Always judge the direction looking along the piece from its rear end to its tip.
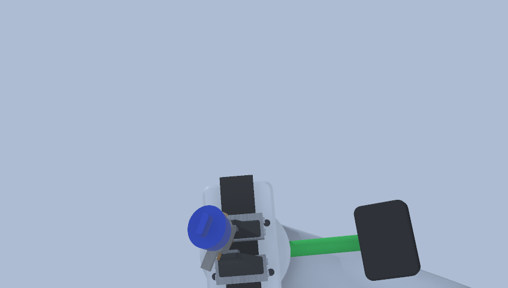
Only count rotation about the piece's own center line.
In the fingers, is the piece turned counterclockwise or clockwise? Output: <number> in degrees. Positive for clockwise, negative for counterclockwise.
-25
